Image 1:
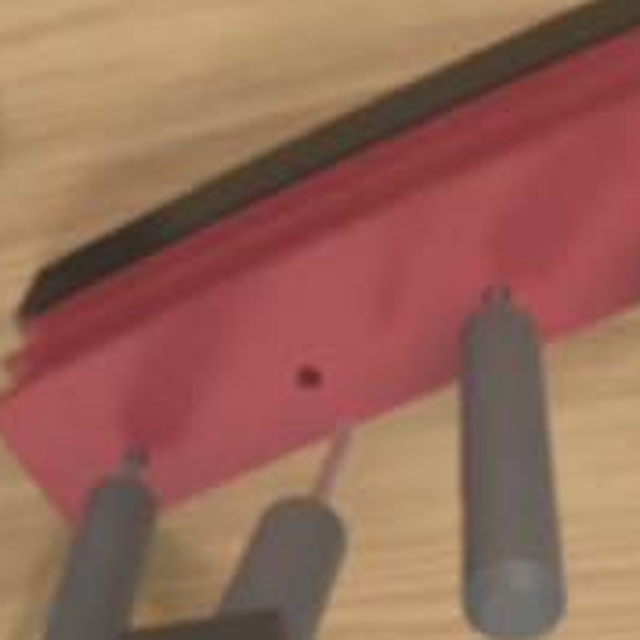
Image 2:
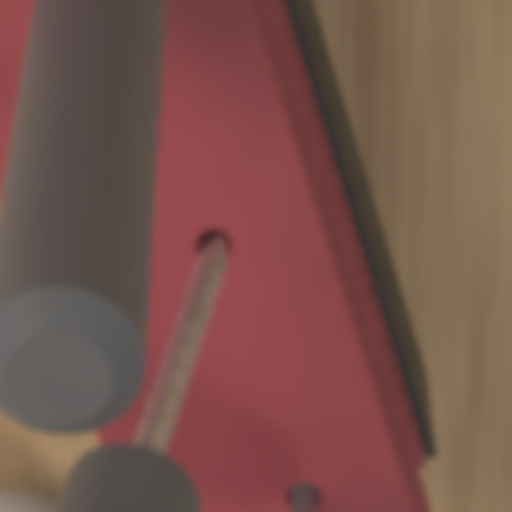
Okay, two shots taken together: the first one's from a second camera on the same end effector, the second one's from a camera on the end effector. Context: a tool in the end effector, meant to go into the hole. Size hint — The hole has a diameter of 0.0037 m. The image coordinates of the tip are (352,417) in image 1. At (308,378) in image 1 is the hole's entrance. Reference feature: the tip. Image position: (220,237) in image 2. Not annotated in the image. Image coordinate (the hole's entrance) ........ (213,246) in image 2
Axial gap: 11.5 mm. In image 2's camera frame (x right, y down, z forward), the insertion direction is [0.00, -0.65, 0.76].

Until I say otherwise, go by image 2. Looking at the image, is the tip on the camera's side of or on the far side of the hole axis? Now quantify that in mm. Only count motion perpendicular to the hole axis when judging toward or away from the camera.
6.8 mm to the camera's side
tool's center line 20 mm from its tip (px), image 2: (177,367)
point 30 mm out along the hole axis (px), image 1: (292,494)
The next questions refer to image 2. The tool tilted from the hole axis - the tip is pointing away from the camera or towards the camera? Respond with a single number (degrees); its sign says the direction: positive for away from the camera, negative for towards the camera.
-5
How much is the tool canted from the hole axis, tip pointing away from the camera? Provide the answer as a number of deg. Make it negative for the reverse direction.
-5
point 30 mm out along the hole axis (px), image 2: (211,414)
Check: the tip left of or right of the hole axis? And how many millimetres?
0.6 mm right
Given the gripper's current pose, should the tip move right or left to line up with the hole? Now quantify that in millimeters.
0.6 mm left
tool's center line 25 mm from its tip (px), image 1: (321,492)
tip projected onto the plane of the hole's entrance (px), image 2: (221,179)
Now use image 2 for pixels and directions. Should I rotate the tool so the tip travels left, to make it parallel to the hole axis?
yes
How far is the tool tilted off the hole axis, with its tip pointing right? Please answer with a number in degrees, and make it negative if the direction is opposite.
10
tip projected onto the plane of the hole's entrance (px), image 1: (356,376)
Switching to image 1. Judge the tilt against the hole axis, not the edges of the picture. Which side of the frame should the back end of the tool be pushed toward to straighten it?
Right
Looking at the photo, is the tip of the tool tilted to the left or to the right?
To the right.
